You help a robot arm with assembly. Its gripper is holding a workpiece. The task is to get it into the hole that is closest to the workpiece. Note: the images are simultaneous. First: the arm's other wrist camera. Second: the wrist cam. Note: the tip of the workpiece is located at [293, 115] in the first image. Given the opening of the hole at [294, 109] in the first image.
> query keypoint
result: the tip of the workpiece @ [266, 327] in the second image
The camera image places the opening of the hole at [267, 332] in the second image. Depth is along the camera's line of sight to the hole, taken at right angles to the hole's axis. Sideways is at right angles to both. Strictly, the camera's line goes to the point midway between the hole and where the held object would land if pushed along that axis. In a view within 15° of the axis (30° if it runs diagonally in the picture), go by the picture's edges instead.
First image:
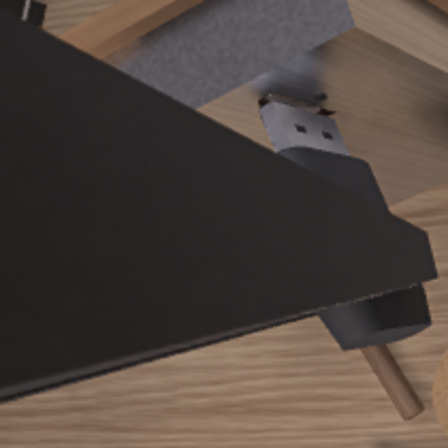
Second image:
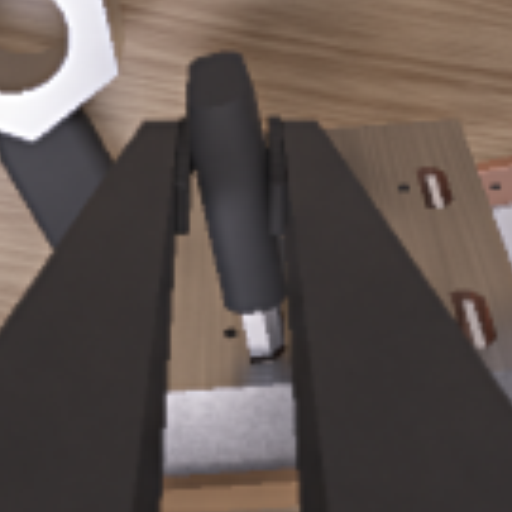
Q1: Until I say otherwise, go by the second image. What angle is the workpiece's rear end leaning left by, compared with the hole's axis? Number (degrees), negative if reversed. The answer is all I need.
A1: 6

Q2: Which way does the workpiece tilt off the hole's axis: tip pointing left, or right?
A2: Right

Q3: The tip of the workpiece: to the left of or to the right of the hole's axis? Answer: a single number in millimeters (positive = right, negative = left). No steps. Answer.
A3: 0

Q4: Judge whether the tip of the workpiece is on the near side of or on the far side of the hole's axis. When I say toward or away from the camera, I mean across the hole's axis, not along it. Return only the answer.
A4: Near side

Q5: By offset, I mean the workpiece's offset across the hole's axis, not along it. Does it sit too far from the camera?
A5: No.
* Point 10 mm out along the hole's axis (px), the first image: [313, 165]
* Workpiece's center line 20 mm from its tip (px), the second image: [241, 207]
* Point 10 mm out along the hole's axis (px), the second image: [262, 273]
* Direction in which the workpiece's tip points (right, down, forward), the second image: [0.18, 0.89, 0.41]
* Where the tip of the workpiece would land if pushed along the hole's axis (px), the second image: [267, 335]
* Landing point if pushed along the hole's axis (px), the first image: [291, 107]
